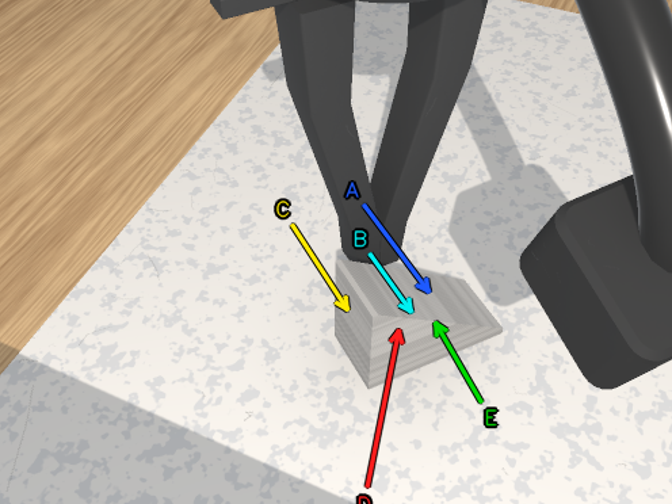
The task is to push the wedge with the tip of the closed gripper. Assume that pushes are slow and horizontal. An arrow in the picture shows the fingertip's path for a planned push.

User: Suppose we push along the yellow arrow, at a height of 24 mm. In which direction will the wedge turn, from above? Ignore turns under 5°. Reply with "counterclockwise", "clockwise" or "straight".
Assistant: counterclockwise
